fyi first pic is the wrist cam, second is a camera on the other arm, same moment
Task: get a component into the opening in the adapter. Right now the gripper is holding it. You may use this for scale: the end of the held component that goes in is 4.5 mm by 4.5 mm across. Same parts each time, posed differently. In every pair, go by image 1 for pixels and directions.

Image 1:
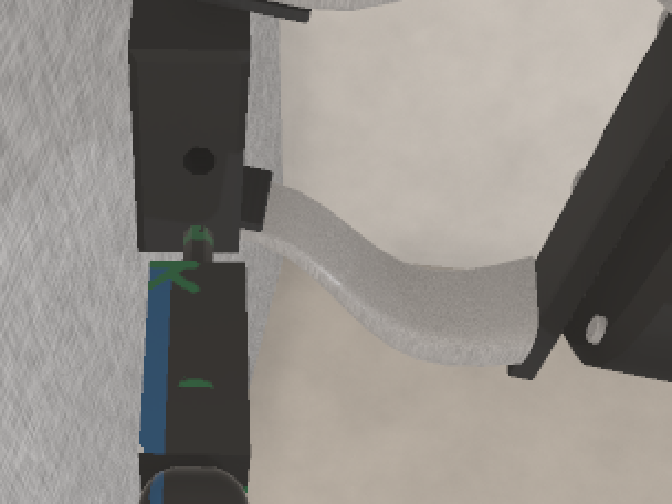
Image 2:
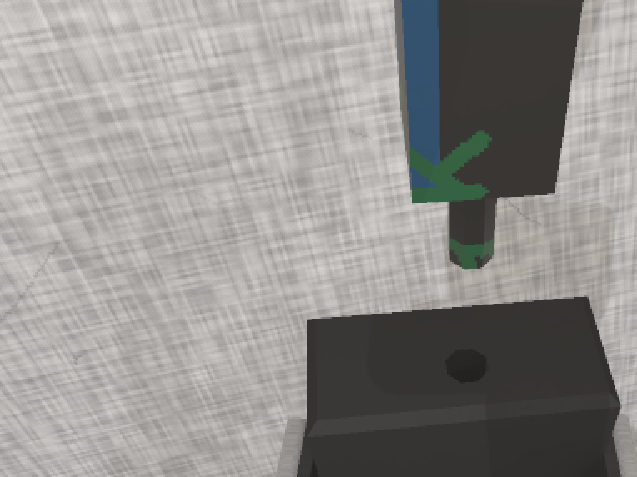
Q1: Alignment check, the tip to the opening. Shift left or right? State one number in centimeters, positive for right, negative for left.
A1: 0.00

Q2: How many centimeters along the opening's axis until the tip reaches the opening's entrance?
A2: 1.89 cm

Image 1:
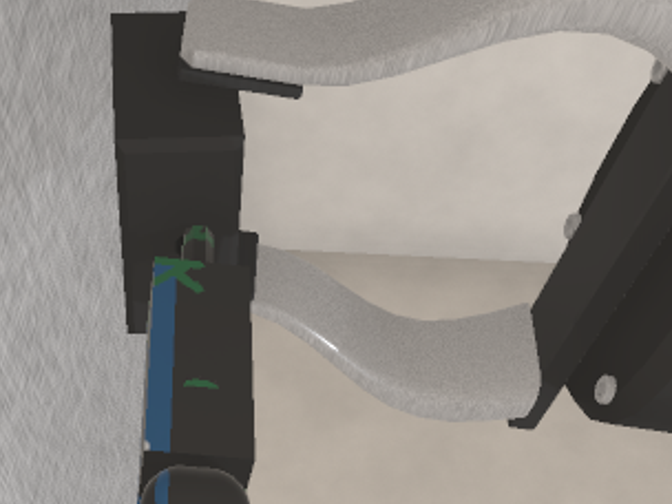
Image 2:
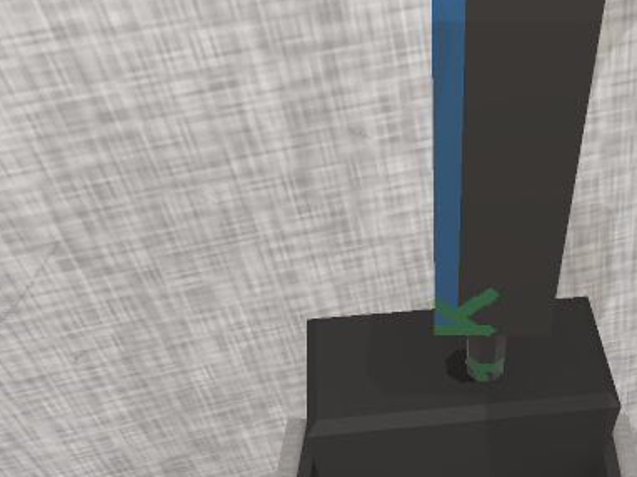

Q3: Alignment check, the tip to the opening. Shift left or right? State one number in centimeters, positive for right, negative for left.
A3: -0.11

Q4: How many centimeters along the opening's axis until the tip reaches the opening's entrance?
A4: 0.03 cm

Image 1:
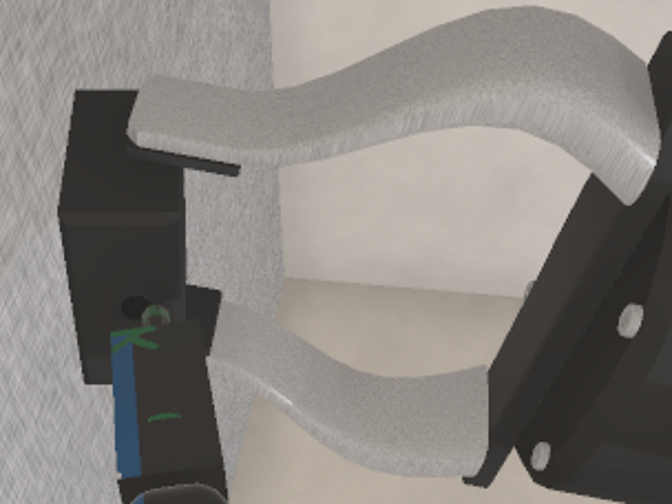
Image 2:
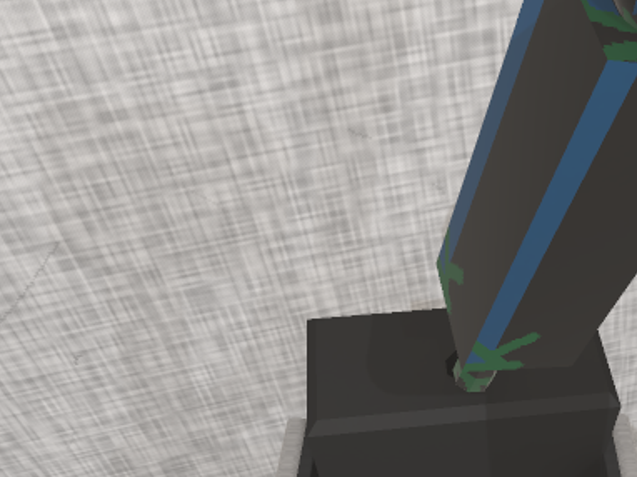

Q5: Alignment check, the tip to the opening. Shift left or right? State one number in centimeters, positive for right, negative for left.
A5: -0.33

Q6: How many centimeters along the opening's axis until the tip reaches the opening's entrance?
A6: 0.21 cm
